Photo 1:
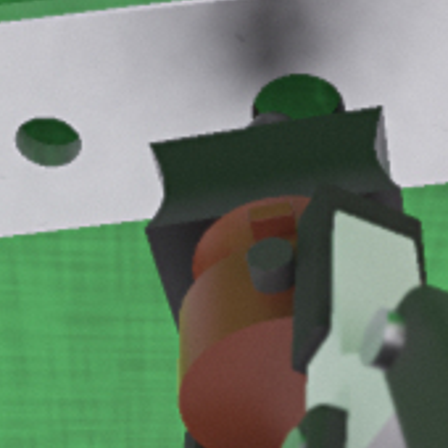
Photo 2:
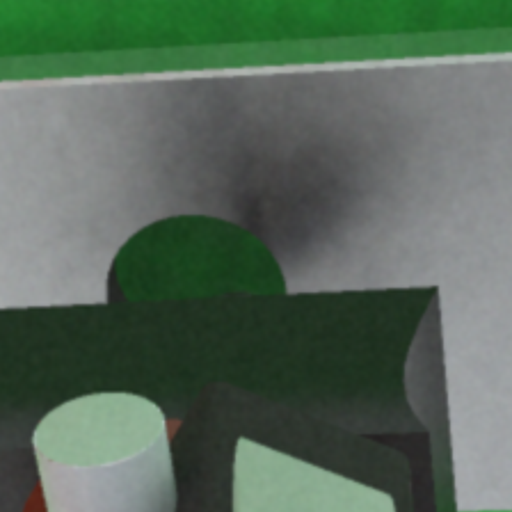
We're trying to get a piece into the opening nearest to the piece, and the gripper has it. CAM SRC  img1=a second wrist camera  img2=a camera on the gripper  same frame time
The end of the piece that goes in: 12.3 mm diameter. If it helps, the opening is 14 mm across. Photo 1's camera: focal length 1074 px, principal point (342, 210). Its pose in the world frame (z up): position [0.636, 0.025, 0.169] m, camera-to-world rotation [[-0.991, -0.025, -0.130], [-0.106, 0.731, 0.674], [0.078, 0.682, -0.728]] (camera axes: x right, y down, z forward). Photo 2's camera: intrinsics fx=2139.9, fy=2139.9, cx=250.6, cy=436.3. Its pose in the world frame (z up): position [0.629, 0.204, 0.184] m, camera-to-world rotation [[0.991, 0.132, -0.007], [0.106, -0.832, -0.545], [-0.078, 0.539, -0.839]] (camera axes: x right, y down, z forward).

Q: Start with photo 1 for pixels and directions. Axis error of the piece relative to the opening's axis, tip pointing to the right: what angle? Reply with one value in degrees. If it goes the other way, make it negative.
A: -2

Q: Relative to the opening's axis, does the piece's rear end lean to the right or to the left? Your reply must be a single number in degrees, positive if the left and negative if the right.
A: -2

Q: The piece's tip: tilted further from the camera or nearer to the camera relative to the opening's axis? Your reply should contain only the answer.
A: Further

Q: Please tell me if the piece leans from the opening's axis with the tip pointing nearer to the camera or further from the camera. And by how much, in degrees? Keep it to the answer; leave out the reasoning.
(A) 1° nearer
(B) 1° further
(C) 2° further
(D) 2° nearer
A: C

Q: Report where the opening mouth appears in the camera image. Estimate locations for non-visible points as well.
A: (298, 111)

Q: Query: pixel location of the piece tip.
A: (272, 131)

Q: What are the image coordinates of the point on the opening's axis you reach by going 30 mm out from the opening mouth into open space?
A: (309, 253)

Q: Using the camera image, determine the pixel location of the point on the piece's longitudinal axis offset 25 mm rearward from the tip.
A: (283, 246)

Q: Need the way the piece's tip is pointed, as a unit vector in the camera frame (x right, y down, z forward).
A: [-0.10, -0.65, 0.75]

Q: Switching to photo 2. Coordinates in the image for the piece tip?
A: (243, 331)

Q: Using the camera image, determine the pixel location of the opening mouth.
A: (196, 296)

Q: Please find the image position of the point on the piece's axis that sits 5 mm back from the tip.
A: (235, 367)

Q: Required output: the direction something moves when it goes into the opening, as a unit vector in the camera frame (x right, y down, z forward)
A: [0.08, -0.54, 0.84]

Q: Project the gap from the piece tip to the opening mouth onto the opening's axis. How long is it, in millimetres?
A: 5 mm

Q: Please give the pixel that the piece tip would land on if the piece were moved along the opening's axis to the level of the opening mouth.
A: (248, 301)

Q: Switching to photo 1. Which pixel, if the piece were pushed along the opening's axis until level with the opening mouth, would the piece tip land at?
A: (271, 111)

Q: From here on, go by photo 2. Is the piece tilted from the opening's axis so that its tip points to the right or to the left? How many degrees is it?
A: 1° right
